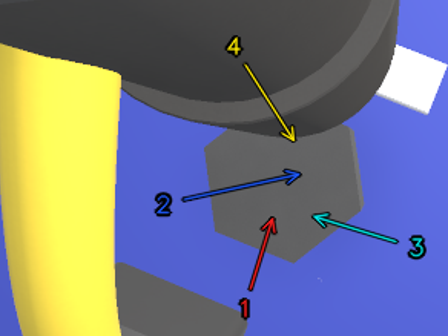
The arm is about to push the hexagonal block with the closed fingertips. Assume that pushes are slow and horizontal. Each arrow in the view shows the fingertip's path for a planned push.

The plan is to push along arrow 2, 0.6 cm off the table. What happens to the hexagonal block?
It slides along with almost no turn.
